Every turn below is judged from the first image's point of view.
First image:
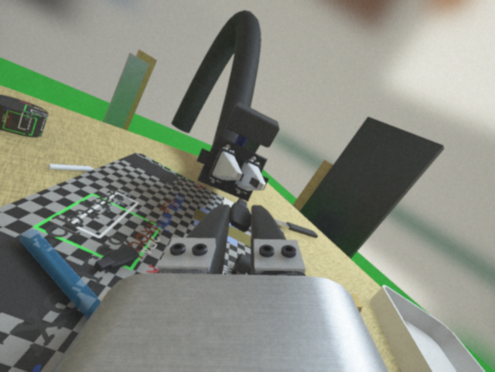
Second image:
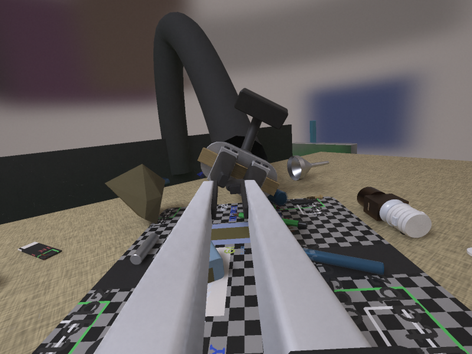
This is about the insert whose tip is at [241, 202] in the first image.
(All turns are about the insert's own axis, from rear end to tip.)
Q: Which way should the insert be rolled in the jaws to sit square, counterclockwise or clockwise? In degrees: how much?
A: Counterclockwise, 30 deg
